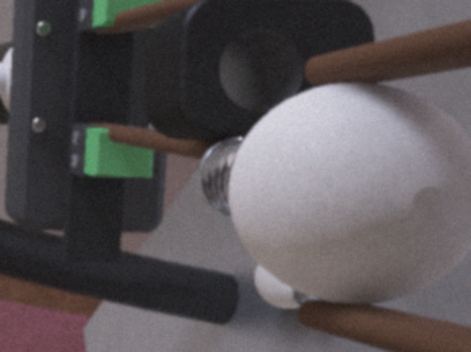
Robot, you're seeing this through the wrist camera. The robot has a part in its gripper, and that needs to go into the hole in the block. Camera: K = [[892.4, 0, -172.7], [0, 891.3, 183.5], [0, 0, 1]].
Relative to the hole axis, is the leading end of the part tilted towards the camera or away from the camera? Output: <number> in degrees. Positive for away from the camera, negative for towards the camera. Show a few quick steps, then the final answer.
If it were straight, the part would be seen about 24° from end-on
It's seen about 28° from end-on
Its rear end leans 28 - 24 = 4° away from the camera, so its leading end points towards the camera
=> -4
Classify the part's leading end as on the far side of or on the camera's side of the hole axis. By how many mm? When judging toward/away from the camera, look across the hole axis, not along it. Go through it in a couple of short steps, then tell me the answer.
Leading end at [233, 177], hole at [261, 70]
Gap along the axis ≈ 1.5 mm
Pushed straight in, it lands at [230, 177]
Its miss has a component of 45.1 px towards the camera
Scale that way ≈ 4.71 px/mm
Offset = 45.1 / 4.71 = 9.6 mm
=> camera's side, 9.6 mm
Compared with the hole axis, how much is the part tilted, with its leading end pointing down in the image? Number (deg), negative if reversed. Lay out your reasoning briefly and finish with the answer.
Leading end at [233, 177]
50 mm back along its center line: [395, 199]
If it were straight, that would be at [374, 176]
The difference has a component of 26.3 px down in the image
At about 6.39 px/mm, that's 26.3 / 6.39 = 4.1 mm
Its rear end leans asin(4.1 / 50) = 5° that way, so its leading end points up in the image
=> -5
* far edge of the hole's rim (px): [302, 64]
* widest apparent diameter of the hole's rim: 83 px
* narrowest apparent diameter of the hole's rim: 82 px
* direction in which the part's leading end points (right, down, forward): [-0.05, -0.08, 1.00]
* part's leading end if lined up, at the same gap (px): [264, 69]
